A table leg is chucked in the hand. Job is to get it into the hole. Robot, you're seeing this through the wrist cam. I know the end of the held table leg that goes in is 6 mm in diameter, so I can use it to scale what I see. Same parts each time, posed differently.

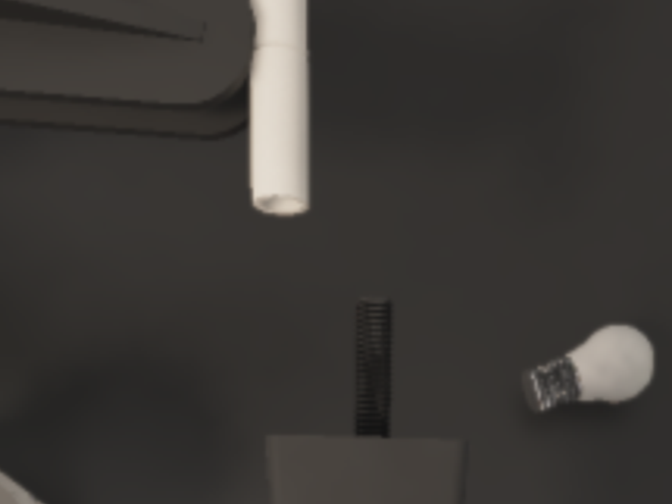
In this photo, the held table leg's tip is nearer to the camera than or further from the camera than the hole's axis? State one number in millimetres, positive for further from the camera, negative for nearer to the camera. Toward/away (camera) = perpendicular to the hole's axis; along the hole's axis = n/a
-27

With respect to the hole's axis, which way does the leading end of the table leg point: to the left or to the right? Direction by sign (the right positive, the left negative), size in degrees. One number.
1

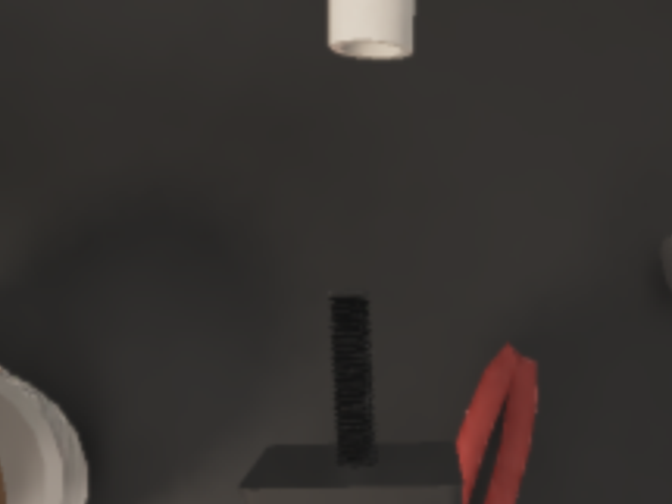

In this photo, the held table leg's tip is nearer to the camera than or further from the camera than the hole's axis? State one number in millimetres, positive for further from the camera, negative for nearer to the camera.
3

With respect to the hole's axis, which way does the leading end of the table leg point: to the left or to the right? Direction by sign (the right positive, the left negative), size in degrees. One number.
-3

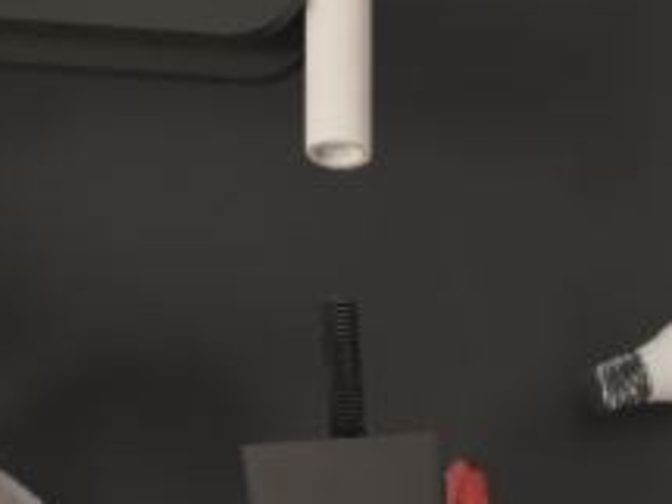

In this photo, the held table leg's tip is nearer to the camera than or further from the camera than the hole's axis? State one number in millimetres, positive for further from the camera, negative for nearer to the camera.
-1

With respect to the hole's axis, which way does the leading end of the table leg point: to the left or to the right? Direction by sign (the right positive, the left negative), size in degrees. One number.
-4

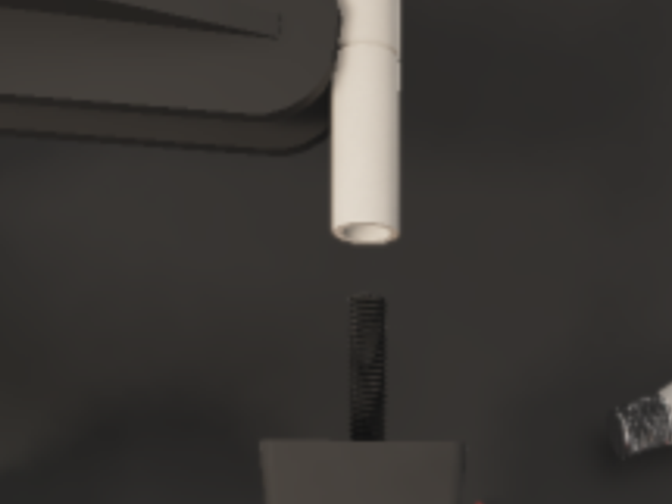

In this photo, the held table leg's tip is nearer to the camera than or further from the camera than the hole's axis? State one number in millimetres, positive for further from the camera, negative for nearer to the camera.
1

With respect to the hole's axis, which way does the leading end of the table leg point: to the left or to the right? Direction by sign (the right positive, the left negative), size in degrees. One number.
0

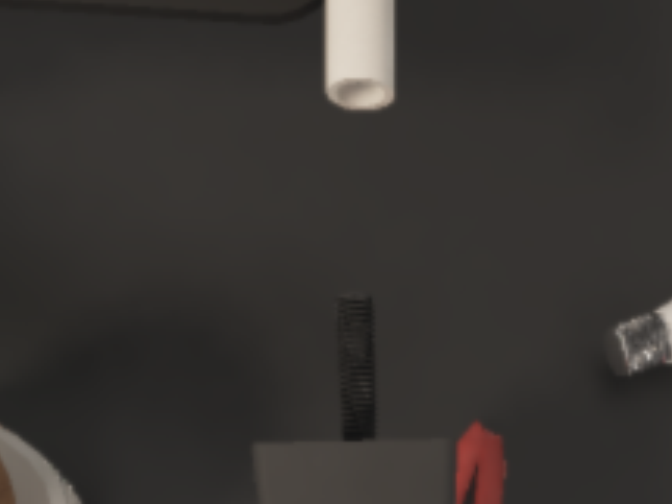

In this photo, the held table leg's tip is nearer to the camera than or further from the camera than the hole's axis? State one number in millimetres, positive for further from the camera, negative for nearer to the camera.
1

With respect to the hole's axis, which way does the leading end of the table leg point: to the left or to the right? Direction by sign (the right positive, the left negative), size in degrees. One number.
-2

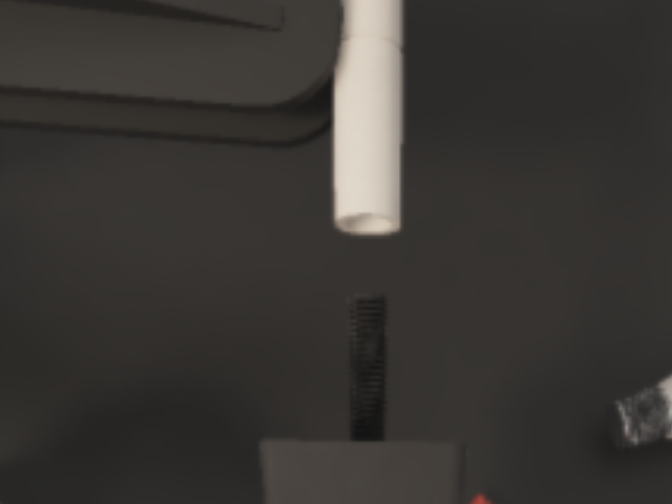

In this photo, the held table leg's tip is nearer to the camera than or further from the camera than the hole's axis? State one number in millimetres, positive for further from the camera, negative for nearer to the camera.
0

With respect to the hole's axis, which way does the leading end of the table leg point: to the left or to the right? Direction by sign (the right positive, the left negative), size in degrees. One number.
0

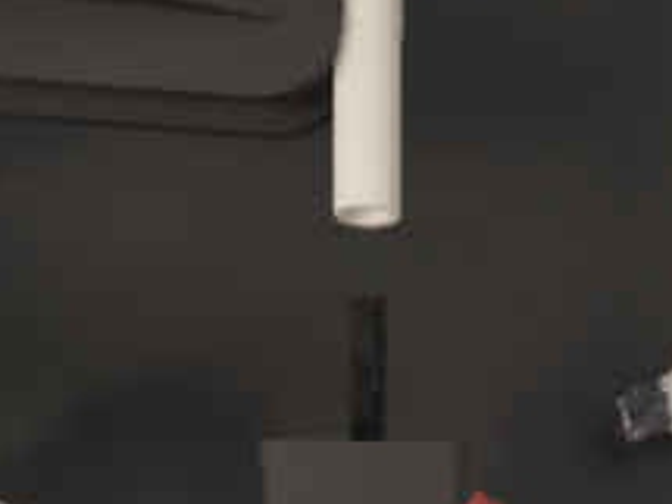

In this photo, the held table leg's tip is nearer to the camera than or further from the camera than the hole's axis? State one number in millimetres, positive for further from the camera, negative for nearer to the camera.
0

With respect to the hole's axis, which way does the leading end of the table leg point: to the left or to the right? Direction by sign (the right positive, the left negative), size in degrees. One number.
0

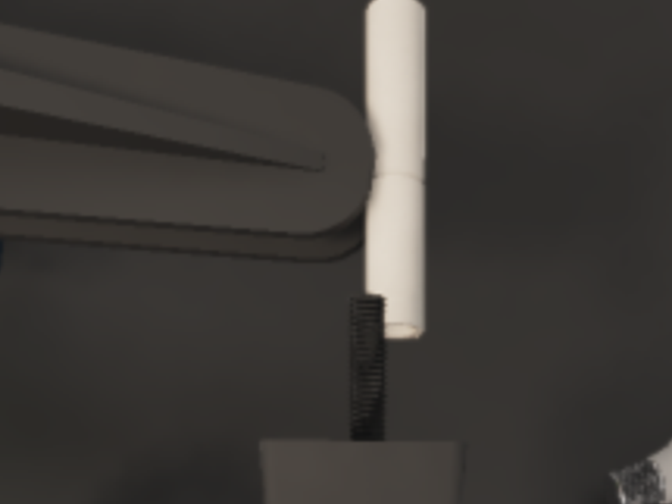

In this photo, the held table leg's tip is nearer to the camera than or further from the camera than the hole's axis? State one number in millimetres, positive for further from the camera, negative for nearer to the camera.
-21

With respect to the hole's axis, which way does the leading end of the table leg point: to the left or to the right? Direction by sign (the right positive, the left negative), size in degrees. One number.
0
